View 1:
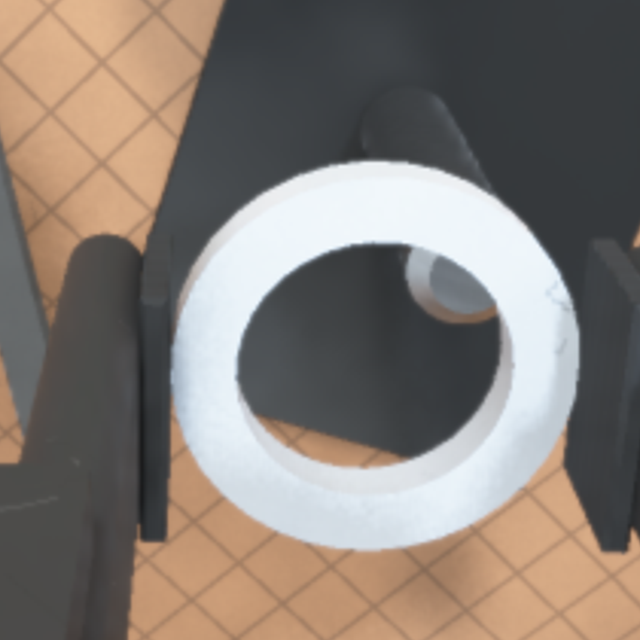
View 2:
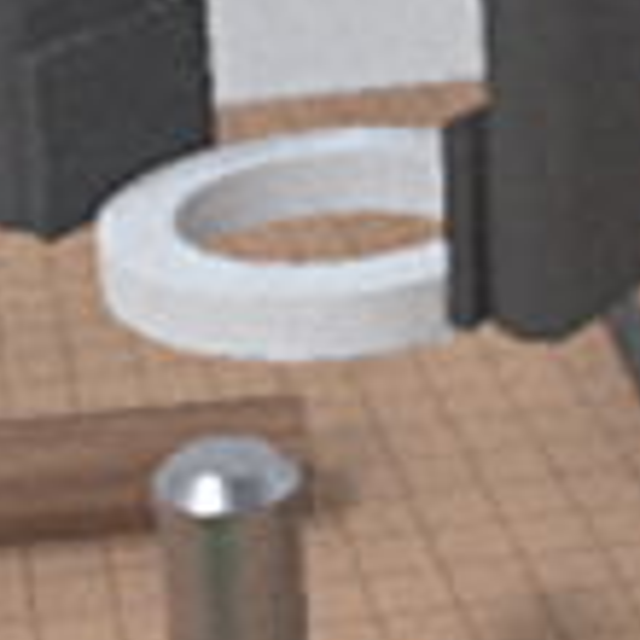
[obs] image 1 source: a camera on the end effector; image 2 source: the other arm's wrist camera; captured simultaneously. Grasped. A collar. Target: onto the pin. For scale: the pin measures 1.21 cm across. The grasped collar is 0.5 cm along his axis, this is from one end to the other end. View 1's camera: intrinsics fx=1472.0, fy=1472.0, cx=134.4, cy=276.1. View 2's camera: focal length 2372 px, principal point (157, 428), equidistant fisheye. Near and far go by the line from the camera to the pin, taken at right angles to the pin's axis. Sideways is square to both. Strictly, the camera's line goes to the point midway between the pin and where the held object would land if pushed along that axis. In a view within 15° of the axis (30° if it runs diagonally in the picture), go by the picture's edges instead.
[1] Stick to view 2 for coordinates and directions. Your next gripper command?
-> Tilt the collar's tail end 2 degrees to the right, pivoting on its leading end. Shift the collar 9.4 mm to the left and 7.7 mm further from the camera. Then push it straight on.
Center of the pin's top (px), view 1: (470, 276)
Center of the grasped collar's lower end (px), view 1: (366, 349)
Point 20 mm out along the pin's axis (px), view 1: (507, 362)
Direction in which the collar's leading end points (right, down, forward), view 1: [0.02, -0.35, 0.94]
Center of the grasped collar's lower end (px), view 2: (333, 267)
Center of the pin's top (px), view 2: (225, 456)
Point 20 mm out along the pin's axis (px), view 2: (208, 227)
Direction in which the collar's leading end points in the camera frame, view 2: [0.11, 0.90, 0.43]
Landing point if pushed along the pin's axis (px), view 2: (345, 492)
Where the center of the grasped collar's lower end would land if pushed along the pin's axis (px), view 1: (348, 269)
